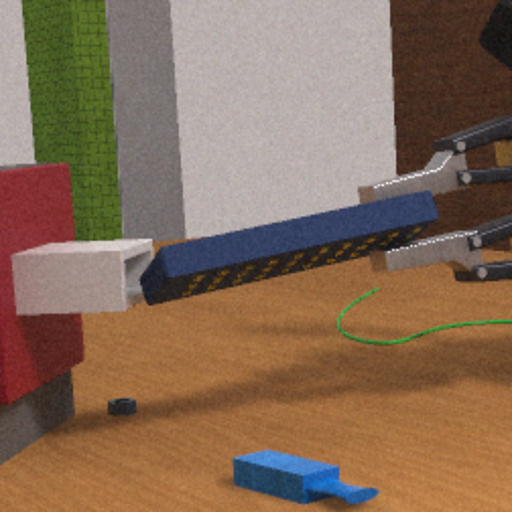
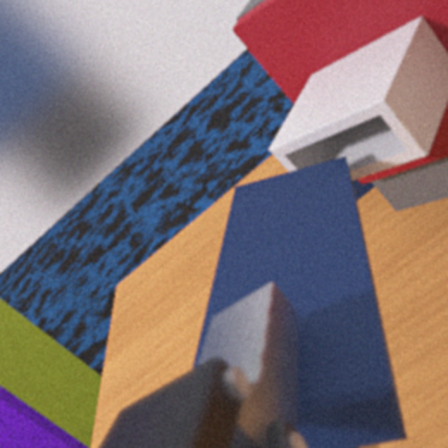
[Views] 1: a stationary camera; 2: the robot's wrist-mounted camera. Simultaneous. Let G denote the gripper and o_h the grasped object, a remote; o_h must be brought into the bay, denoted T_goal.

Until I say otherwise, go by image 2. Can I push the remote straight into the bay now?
Not yet. Swing the remote's tail end 10° left and 31° to the far side, pivoting on its tip. Twist it 20° counterclockwise, as seen from its tail end. Move the remote 10.4 mm right and 16.6 mm to the near side. Then guide it straight in.
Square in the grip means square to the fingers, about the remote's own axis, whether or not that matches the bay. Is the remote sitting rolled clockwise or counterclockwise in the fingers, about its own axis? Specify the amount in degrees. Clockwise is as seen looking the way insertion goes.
19° clockwise
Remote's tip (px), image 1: [151, 277]
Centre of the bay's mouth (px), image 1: [139, 273]
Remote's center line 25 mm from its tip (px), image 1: [204, 266]
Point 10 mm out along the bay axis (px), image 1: [160, 272]
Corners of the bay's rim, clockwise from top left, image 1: [124, 260], [150, 249], [153, 286], [127, 299]
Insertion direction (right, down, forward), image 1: [-0.99, 0.03, 0.16]
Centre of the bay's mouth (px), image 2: [342, 152]
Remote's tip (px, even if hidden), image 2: [294, 186]
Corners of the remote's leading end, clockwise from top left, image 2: [239, 187], [342, 159], [350, 186], [248, 213]
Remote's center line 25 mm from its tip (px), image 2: [294, 213]
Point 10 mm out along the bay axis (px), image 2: [333, 171]
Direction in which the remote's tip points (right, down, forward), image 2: [0.10, -0.45, 0.89]
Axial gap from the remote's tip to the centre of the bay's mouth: 10.9 mm
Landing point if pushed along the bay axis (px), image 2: [304, 167]
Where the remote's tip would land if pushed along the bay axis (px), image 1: [127, 278]
